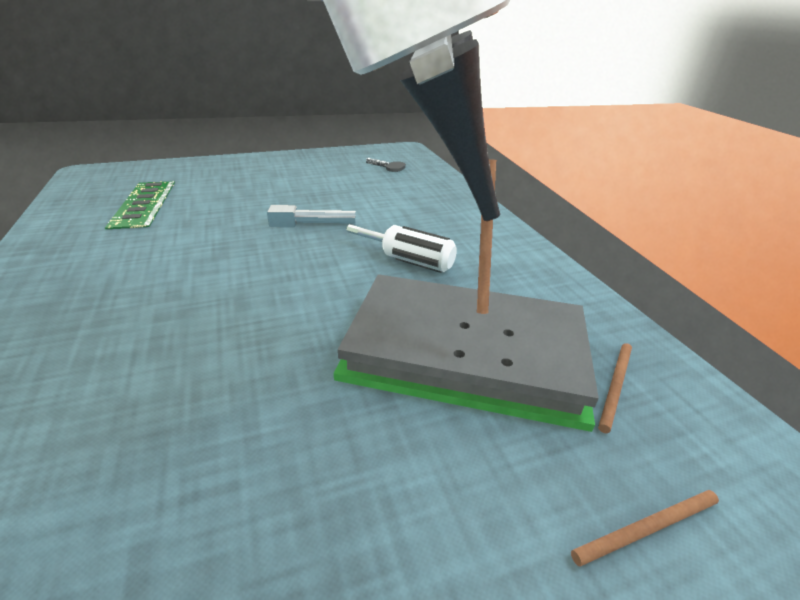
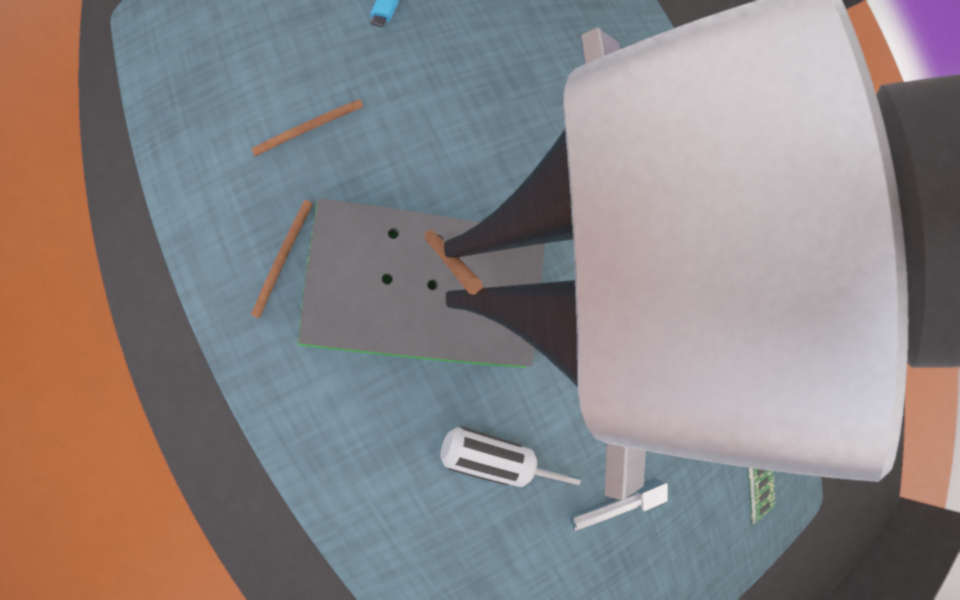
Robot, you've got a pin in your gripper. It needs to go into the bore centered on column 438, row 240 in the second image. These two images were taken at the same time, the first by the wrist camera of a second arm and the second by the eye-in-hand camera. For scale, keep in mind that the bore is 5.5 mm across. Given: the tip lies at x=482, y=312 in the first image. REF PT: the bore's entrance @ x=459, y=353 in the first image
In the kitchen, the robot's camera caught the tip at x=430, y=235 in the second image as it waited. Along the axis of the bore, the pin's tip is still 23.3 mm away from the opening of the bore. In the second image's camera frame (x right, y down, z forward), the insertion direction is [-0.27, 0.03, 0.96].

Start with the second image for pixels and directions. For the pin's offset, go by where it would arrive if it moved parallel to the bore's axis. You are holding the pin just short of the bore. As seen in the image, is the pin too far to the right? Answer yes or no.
No

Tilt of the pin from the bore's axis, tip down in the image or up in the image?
up

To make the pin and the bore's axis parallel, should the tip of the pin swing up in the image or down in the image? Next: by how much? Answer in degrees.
down, 23 deg

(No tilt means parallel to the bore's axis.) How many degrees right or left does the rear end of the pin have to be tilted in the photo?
4° left.

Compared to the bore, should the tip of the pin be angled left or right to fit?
Right.
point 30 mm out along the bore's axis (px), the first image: x=466, y=301
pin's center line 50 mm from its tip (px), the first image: x=488, y=195
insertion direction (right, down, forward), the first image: [-0.03, 0.82, 0.58]
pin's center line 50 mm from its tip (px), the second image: x=461, y=271
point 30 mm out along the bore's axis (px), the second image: x=450, y=228
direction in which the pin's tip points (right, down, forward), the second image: [-0.31, -0.36, 0.88]
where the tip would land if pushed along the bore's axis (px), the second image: x=422, y=244
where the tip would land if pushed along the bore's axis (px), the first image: x=475, y=352
